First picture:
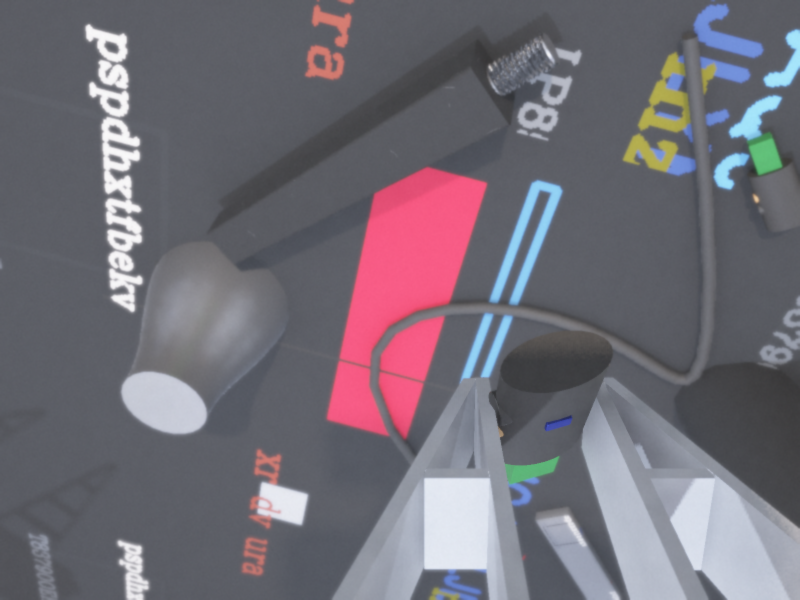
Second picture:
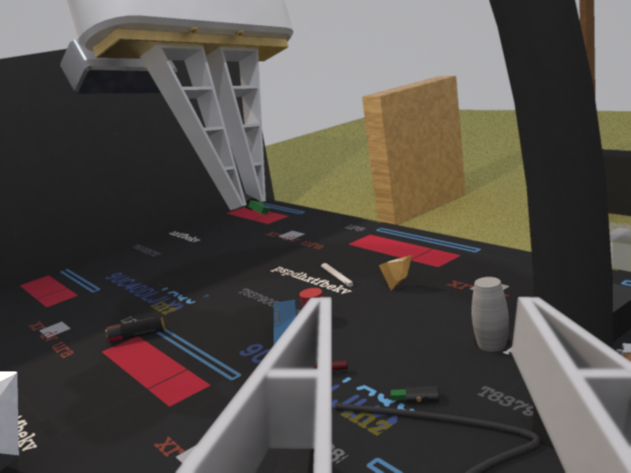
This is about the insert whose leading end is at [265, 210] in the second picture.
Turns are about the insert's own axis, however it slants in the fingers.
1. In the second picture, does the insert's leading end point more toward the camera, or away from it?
Toward
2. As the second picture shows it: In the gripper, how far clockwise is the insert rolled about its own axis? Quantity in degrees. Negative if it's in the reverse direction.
17
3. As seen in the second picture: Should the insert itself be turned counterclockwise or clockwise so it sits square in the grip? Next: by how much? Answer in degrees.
Counterclockwise, 17°
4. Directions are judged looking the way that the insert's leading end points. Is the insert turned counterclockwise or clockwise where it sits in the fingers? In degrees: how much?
Counterclockwise, 17°
